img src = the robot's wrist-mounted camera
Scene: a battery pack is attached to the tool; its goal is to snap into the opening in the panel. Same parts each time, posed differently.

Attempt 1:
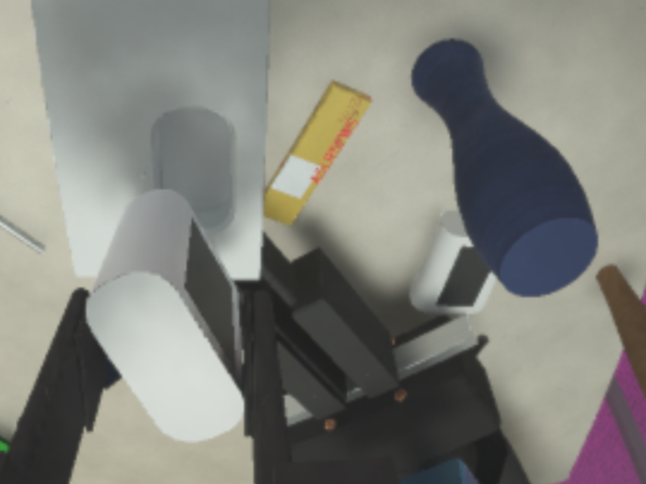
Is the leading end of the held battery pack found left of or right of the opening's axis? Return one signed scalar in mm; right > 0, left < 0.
-2.1
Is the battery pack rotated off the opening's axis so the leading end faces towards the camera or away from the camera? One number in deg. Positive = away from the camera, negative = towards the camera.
20.6
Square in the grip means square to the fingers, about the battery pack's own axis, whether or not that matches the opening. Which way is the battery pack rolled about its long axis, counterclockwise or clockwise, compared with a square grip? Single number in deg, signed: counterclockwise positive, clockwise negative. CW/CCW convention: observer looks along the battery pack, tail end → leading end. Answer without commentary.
27.4
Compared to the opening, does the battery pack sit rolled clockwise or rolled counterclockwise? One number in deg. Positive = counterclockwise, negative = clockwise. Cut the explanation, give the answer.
27.3
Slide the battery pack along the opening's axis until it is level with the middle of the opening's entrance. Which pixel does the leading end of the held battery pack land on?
[184, 208]
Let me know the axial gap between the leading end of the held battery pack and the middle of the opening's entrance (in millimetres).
19.7 mm

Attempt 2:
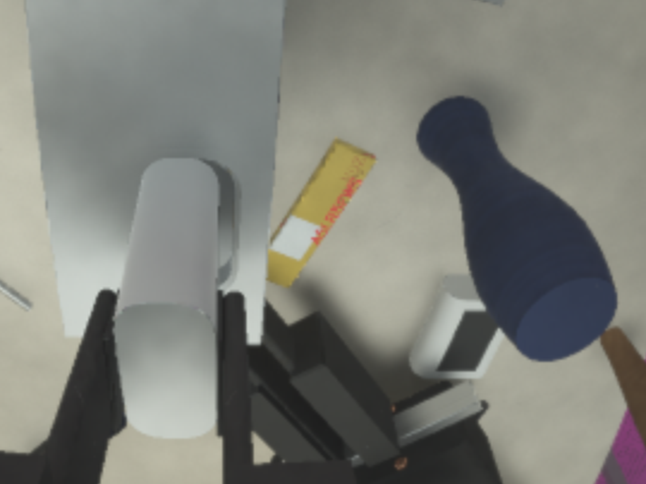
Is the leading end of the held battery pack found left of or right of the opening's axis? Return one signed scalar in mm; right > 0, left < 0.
-3.4
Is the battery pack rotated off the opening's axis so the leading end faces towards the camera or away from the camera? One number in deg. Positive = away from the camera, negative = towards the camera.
-0.1
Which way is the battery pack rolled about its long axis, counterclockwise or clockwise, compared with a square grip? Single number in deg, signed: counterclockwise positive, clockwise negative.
0.0
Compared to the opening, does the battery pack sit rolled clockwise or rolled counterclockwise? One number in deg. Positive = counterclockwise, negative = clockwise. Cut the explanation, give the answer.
1.6
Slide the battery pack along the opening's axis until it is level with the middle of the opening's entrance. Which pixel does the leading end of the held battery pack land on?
[182, 221]
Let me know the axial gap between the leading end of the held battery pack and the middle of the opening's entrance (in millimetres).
2.0 mm

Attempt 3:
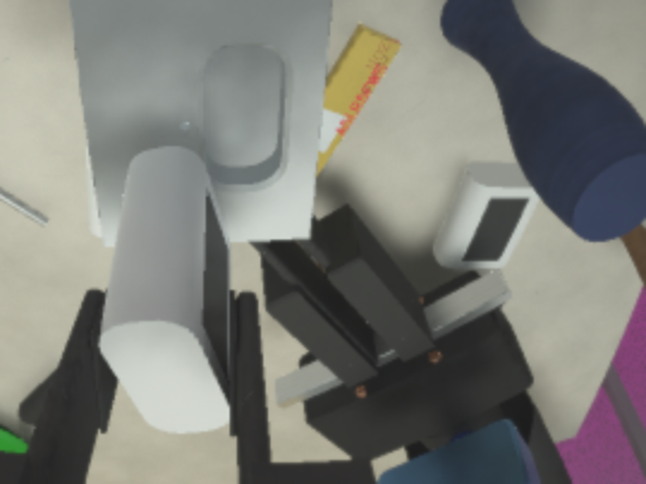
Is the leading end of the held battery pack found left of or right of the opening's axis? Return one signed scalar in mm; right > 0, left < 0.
-15.9
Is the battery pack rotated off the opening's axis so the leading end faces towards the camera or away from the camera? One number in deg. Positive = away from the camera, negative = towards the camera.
0.3
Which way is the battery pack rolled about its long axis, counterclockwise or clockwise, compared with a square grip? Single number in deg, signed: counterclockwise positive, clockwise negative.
13.5
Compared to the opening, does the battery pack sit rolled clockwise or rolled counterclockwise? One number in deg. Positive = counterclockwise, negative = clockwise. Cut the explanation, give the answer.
13.5
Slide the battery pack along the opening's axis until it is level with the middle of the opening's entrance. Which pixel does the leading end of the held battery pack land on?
[180, 186]
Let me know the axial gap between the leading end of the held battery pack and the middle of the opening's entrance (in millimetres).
8.8 mm

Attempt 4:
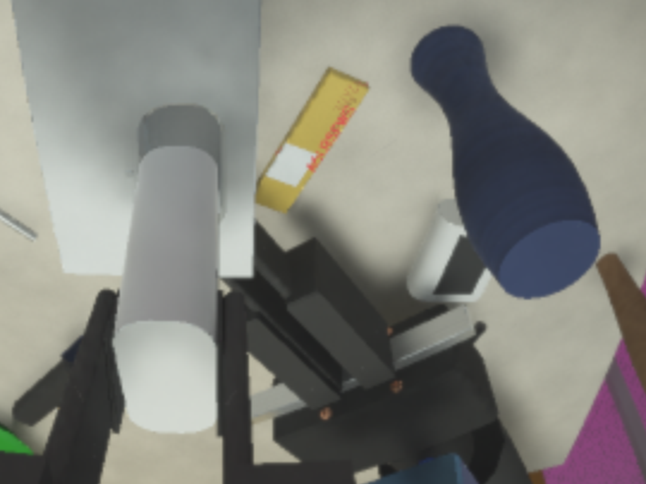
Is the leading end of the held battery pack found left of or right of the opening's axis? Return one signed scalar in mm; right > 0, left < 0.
0.0
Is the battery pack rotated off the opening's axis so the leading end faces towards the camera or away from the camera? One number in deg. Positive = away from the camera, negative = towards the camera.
0.0
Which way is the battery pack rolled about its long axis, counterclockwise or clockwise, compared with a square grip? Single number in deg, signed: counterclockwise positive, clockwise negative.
0.0
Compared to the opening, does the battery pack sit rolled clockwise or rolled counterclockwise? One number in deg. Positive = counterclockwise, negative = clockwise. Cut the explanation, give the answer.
0.0
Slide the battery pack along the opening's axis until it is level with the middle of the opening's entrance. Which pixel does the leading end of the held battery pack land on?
[183, 173]
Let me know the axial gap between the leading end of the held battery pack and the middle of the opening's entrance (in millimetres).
13.5 mm
